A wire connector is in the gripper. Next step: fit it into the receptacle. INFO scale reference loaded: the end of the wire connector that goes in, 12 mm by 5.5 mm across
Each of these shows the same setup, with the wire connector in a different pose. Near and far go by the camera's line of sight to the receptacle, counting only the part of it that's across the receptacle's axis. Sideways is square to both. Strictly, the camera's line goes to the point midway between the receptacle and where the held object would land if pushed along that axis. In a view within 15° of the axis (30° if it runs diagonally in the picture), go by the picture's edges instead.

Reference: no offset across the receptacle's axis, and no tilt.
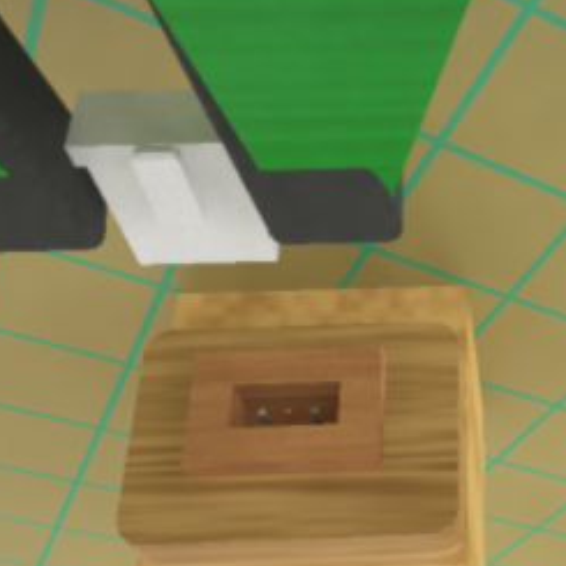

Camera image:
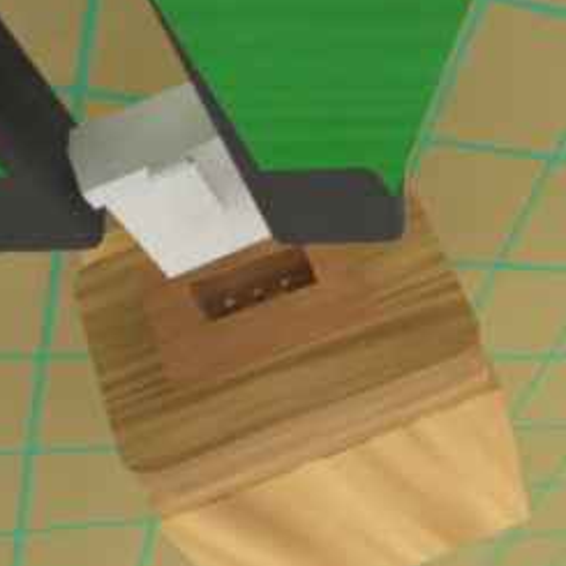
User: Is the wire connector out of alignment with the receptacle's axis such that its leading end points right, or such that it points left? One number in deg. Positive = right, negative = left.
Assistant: +6
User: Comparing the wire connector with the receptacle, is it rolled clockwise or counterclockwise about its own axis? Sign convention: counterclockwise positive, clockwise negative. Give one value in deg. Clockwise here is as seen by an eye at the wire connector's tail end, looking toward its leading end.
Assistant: 0
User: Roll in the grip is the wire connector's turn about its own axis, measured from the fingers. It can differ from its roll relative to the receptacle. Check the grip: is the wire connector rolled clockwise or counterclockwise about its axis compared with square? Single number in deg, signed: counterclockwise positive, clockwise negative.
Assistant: +21

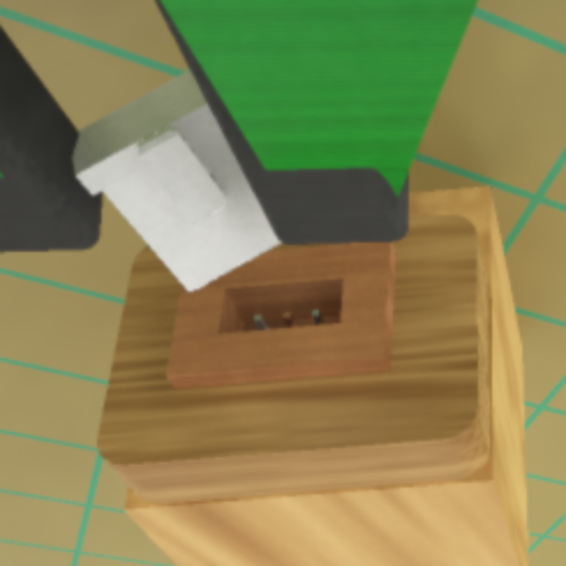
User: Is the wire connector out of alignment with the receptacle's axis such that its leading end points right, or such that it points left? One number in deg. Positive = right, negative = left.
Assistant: +9
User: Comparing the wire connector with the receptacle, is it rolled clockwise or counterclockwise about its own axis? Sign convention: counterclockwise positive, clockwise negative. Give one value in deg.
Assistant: +22
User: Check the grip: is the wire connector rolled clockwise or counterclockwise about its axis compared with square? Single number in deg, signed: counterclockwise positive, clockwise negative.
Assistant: +21

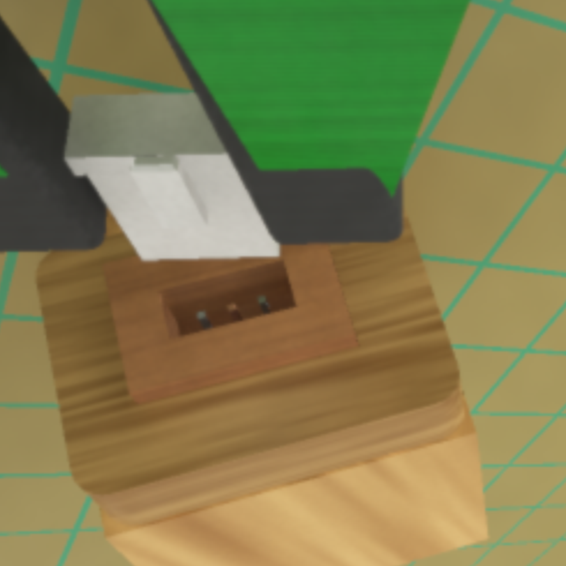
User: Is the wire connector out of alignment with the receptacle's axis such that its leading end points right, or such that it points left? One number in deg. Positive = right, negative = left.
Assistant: +2
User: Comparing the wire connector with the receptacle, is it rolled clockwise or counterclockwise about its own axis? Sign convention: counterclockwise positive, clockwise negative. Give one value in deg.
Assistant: -16
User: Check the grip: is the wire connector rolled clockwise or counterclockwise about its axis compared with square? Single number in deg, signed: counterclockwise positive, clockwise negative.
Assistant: 0
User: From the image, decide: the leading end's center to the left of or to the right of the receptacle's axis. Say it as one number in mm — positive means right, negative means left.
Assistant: +1.4

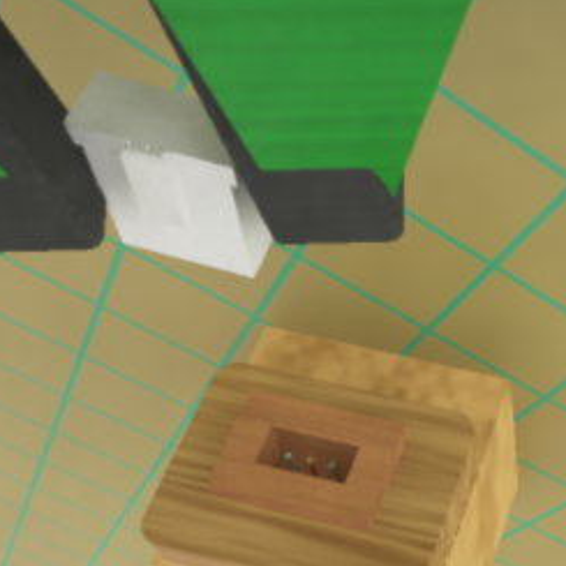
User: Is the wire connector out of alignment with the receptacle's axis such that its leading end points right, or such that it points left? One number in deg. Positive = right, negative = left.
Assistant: -5
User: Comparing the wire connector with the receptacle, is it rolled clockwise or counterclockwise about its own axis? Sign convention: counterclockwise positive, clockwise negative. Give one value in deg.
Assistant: +1
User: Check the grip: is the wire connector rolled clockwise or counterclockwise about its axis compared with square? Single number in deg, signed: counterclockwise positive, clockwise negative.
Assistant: -16

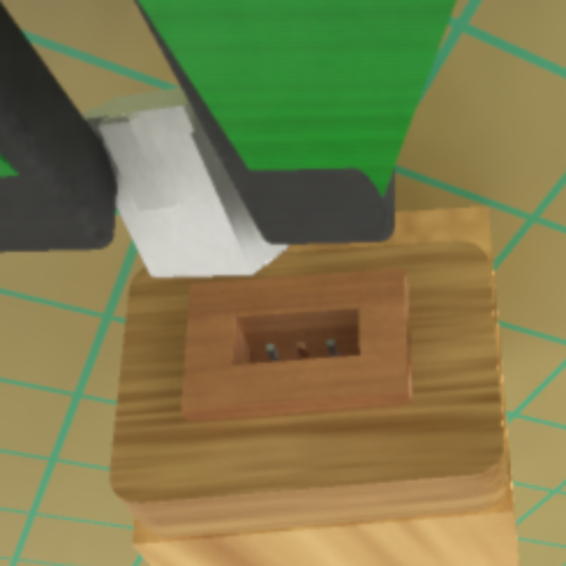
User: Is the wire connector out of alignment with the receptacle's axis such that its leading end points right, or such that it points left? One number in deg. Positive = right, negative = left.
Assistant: +1
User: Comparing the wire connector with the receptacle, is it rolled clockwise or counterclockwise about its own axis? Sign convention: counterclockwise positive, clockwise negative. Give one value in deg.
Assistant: -28
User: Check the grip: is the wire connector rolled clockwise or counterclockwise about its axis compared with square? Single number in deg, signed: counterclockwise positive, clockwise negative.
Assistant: -28
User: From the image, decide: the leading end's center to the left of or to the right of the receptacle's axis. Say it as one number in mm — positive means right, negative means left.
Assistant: -3.8

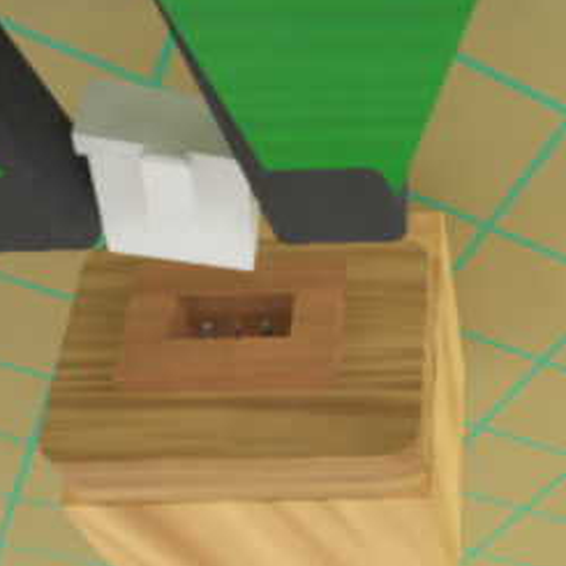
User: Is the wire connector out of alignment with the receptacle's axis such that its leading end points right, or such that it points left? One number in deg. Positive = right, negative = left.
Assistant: -11
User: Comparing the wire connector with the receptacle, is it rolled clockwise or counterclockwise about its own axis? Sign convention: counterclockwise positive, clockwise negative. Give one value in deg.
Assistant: 0
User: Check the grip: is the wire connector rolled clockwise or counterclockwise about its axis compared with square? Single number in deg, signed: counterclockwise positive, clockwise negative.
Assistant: -2
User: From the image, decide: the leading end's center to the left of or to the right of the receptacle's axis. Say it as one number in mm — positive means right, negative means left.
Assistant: -1.1

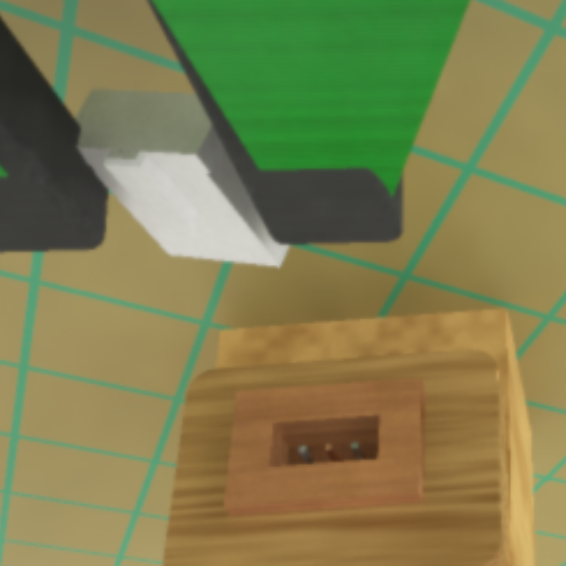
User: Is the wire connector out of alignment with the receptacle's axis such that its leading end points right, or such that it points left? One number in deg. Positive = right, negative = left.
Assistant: +10
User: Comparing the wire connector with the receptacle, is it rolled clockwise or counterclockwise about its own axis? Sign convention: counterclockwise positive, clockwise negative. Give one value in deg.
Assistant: -20
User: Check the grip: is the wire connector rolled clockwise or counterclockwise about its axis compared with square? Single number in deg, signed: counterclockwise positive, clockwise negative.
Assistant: -20
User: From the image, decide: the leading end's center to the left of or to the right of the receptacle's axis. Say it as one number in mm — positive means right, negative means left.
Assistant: +1.8
